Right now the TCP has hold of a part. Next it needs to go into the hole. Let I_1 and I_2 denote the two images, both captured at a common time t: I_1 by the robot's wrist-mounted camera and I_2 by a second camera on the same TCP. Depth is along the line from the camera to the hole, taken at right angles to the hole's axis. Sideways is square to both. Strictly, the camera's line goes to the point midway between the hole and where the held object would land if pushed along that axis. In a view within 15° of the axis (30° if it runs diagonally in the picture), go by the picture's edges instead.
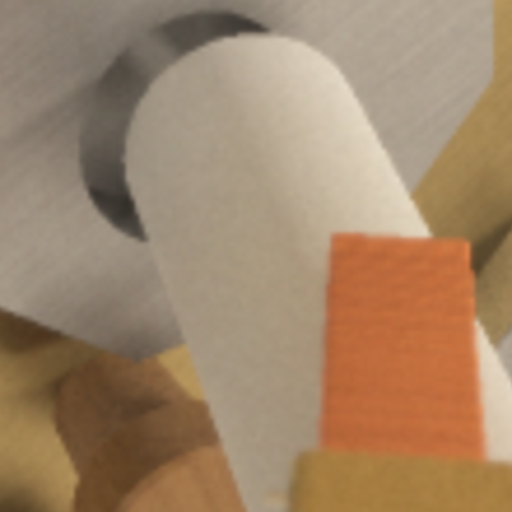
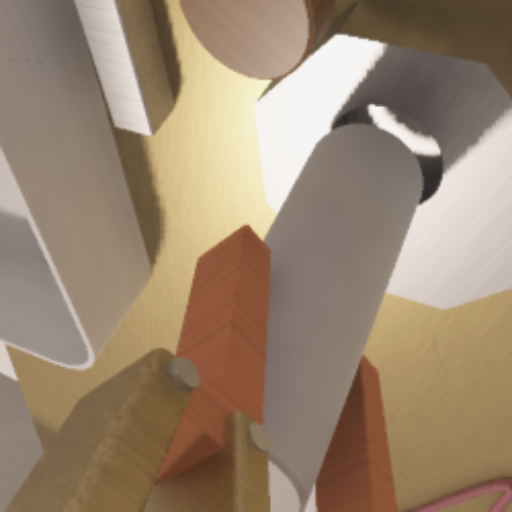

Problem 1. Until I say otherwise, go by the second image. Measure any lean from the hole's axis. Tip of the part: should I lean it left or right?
Right.
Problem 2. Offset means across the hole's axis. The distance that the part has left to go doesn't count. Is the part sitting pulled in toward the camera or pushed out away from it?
Pushed out away from the camera, 3.5 mm.
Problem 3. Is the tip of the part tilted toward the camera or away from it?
away
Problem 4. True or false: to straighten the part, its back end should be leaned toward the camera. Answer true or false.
false
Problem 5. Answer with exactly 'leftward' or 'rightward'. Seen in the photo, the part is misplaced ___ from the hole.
leftward
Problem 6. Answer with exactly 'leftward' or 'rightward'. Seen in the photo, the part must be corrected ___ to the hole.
rightward
